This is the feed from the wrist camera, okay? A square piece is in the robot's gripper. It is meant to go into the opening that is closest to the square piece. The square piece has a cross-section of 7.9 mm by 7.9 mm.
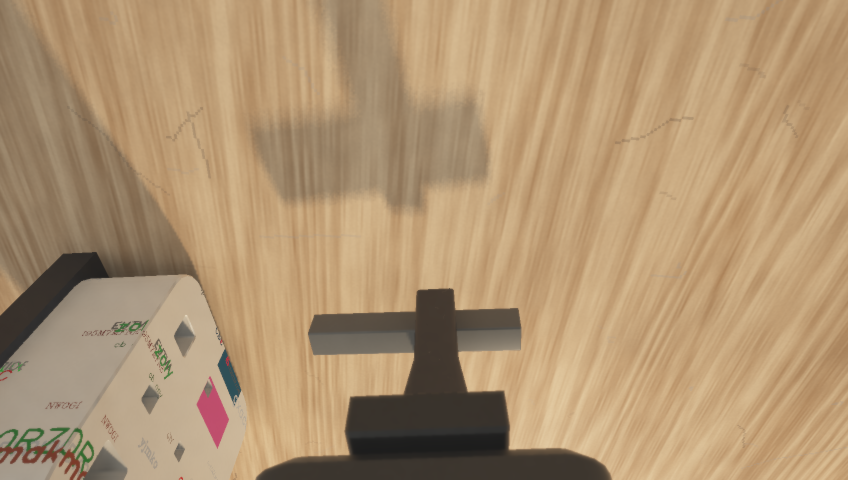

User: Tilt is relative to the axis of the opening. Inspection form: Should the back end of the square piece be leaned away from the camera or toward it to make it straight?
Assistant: The back end should be leaned 2° away from the camera.

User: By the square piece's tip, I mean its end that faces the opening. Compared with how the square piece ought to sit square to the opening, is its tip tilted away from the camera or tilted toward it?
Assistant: Away from the camera

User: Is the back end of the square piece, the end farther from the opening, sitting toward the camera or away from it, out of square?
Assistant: Toward the camera

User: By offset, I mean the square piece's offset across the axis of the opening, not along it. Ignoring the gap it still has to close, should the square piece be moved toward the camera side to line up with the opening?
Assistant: No

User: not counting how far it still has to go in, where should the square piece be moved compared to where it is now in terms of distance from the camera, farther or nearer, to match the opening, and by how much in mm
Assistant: farther, 2.1 mm

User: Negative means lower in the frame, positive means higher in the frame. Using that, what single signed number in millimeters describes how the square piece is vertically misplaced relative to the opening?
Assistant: -0.9 mm

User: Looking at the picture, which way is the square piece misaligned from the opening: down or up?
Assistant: Down
